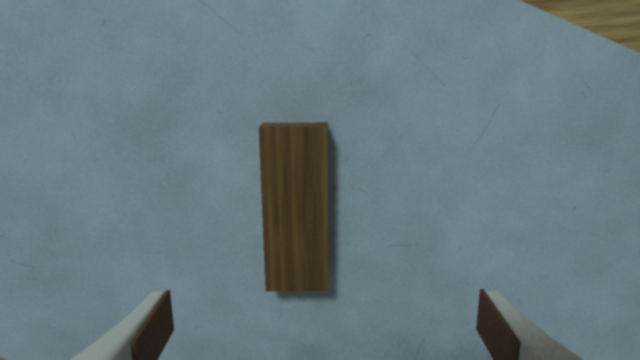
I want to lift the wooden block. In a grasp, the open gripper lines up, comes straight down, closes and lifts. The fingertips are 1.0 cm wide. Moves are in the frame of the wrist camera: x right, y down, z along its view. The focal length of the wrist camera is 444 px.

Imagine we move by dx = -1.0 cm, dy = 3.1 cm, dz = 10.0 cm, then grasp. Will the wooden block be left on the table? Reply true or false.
true
